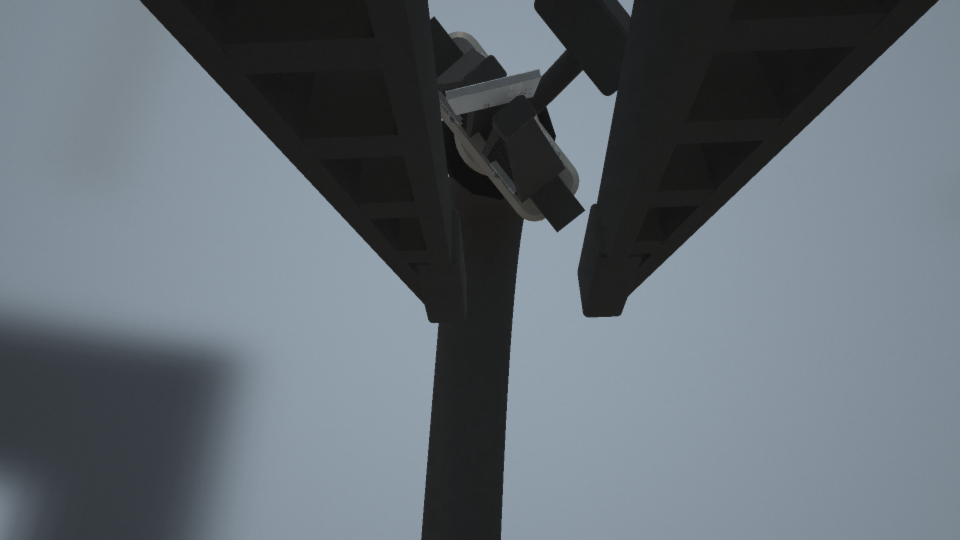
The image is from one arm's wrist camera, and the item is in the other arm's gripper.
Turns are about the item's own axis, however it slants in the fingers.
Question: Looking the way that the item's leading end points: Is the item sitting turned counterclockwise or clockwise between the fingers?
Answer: Counterclockwise
